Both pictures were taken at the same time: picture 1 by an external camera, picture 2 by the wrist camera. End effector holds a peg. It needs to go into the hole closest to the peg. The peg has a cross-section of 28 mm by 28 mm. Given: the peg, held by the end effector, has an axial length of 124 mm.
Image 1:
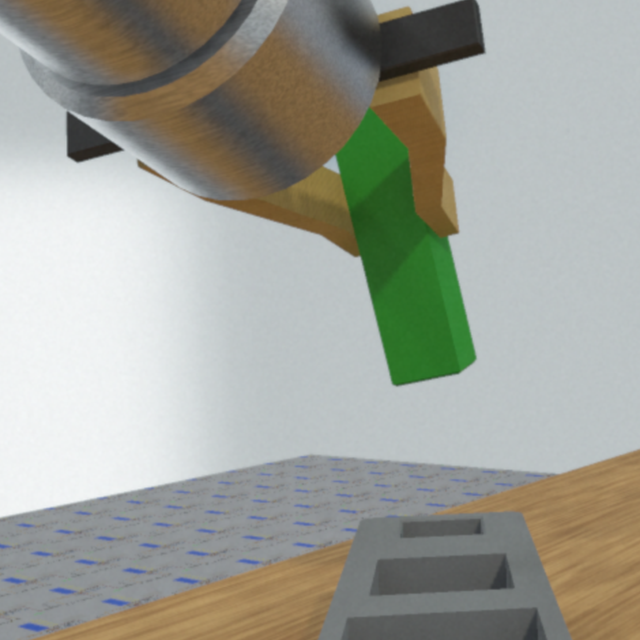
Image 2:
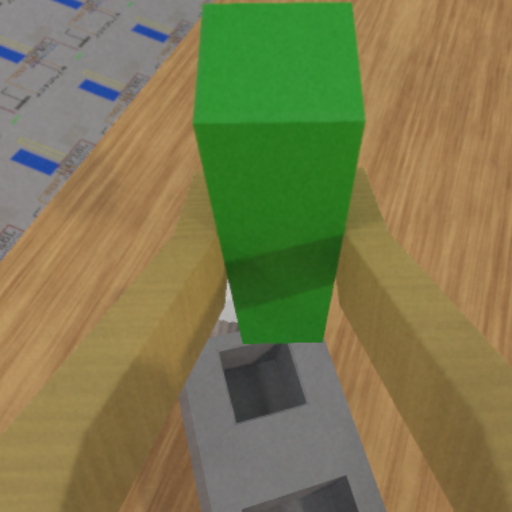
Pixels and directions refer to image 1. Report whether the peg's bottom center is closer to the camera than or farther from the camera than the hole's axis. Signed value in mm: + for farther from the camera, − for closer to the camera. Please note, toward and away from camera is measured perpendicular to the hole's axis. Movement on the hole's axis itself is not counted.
5
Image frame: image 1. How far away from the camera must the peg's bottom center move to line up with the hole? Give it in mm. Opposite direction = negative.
-5
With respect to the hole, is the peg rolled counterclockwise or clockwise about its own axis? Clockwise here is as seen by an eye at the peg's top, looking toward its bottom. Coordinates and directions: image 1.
Clockwise
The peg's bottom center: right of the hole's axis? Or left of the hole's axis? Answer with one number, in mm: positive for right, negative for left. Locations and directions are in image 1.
0
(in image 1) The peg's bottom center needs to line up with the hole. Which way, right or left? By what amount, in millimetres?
0 mm
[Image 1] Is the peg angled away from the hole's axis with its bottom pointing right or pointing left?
Right
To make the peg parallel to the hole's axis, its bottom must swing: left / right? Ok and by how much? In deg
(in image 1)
Left, 12°
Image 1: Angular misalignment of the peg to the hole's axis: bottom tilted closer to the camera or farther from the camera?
Farther
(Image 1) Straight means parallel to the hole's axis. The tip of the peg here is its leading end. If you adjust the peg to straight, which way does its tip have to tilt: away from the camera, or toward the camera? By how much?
Toward the camera, 3 degrees
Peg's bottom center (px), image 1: (436, 374)
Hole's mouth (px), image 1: (441, 526)
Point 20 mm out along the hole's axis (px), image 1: (439, 476)
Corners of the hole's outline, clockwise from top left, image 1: (402, 519), (480, 516), (483, 533), (399, 537)
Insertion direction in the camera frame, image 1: [0.03, 1.00, 0.06]
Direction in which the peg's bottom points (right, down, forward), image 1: [0.22, 0.97, 0.13]
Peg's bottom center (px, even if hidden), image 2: (282, 305)
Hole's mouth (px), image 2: (262, 376)
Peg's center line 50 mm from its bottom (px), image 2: (281, 245)
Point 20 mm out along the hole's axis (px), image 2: (269, 359)
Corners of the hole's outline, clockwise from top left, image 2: (218, 351), (285, 335), (307, 402), (236, 422)
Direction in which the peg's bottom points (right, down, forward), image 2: [0.00, 0.51, 0.86]
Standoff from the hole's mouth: 60 mm
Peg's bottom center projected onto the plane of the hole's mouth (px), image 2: (259, 365)
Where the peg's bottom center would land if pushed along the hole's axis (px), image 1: (441, 523)
